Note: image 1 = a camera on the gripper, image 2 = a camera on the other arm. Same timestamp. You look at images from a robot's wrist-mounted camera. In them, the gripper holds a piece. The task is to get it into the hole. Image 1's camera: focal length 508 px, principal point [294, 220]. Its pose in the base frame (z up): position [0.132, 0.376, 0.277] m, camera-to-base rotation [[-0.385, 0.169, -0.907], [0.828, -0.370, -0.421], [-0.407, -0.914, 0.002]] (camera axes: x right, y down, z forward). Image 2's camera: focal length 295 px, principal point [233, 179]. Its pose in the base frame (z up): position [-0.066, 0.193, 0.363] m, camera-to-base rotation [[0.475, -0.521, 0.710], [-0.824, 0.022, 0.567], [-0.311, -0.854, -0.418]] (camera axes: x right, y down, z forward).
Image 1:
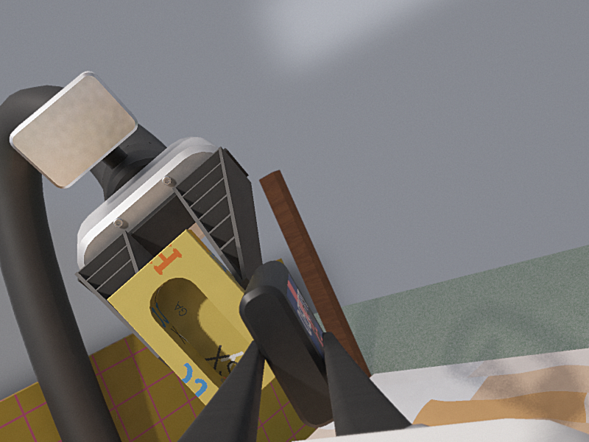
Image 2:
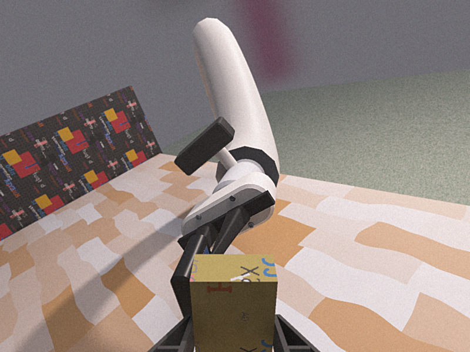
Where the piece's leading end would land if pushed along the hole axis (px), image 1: [290, 309]
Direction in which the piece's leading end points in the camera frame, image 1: [0.01, -0.08, 1.00]
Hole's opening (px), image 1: [204, 334]
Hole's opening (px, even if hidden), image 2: [237, 304]
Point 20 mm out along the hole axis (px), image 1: [199, 348]
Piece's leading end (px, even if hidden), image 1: [293, 314]
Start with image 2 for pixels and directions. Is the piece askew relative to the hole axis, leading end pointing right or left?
Left
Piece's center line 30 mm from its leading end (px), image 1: [292, 347]
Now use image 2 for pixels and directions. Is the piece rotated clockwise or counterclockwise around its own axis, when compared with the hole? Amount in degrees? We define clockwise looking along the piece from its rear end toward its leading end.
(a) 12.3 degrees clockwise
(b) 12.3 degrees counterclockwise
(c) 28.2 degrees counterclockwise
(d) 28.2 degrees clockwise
a
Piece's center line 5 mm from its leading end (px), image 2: [190, 297]
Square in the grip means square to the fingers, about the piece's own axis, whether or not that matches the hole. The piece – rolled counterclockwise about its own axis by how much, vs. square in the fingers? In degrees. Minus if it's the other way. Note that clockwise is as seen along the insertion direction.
+23.0
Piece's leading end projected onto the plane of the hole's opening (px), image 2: [184, 323]
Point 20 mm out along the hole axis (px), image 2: [236, 273]
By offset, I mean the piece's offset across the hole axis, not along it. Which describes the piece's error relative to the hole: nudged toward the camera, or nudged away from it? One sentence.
It's nudged away from the camera.
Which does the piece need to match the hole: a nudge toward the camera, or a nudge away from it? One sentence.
It needs a nudge toward the camera.
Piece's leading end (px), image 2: [187, 305]
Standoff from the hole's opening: 10.9 mm
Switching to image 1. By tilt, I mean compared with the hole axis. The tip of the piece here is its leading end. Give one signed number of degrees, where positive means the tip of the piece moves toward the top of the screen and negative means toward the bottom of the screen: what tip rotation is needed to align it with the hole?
-5.7
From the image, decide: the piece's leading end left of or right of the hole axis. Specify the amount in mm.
Right, 27.4 mm
